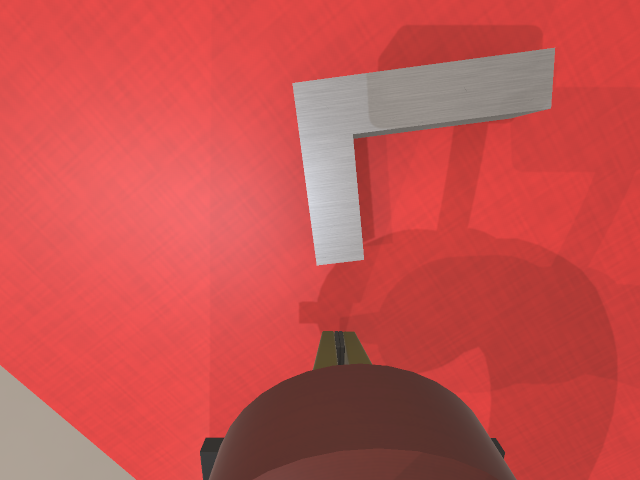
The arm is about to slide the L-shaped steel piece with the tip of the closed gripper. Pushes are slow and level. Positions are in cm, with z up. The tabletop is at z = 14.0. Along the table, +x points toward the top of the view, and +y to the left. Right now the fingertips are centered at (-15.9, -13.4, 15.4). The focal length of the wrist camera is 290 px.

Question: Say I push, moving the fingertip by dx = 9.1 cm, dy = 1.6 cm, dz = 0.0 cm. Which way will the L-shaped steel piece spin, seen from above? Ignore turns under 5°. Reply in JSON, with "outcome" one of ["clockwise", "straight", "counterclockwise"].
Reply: {"outcome": "clockwise"}

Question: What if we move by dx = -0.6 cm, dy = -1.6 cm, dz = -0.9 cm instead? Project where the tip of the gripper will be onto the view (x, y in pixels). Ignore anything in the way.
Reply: (364, 341)

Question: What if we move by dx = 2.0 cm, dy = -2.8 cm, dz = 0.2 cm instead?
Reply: (392, 309)

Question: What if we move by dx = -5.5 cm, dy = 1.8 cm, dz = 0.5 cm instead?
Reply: (306, 431)
